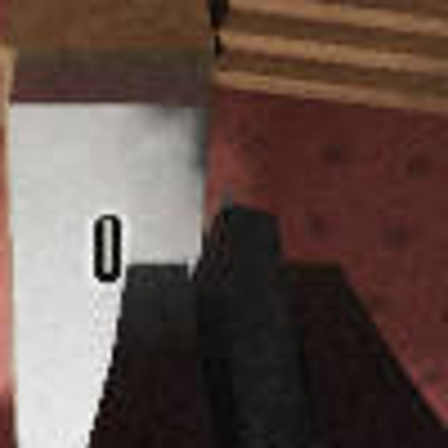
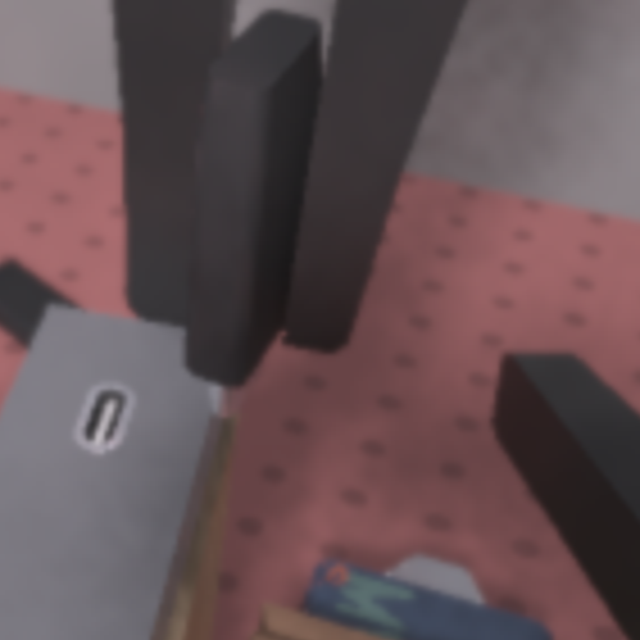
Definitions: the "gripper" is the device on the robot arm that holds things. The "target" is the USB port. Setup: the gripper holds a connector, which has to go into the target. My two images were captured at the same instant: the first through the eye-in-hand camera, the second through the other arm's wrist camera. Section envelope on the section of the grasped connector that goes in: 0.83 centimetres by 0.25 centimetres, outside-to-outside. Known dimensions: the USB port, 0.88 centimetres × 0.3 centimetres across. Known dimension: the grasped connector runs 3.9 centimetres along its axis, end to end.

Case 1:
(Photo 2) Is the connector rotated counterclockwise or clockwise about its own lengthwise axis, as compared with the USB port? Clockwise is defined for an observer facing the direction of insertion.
clockwise
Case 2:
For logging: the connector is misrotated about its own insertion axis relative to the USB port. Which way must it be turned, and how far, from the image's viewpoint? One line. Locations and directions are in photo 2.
counterclockwise 15.7 degrees
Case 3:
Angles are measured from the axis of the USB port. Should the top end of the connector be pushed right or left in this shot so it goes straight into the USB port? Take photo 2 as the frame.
Right.
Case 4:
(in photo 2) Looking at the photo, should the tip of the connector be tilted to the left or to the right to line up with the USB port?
To the left.
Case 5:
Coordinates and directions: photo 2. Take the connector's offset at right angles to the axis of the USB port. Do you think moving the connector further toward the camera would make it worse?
No
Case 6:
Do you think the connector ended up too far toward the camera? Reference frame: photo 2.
No
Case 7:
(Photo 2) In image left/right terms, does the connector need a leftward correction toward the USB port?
Yes
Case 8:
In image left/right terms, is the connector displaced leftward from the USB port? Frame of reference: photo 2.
No
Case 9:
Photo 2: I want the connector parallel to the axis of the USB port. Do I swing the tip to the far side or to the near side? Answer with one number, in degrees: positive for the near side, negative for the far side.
5.9
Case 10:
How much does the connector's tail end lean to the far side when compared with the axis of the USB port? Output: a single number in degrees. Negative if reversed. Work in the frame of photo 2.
-5.9
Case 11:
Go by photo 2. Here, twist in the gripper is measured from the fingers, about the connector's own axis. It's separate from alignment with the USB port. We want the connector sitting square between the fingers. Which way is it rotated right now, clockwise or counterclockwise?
Right now it's rotated clockwise, by 15.5°.
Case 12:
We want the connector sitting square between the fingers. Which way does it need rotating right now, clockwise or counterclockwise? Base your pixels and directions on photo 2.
It needs rotating counterclockwise, by 15.5°.
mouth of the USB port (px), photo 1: (107, 249)
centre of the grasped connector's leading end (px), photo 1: (224, 219)
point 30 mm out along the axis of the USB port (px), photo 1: (108, 431)
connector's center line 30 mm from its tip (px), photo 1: (245, 430)
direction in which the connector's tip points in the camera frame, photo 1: [0.02, -0.57, 0.82]
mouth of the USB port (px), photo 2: (105, 416)
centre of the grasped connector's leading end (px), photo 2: (236, 391)
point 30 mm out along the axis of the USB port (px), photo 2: (118, 150)
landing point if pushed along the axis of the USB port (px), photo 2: (234, 407)
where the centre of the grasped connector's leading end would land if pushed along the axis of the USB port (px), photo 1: (222, 209)
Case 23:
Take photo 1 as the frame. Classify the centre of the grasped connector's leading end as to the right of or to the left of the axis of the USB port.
right
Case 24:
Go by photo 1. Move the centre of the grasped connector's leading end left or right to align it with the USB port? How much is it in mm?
left, 12.4 mm
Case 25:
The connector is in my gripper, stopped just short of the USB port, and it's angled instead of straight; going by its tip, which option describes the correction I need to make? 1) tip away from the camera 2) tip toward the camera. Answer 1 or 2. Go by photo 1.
1
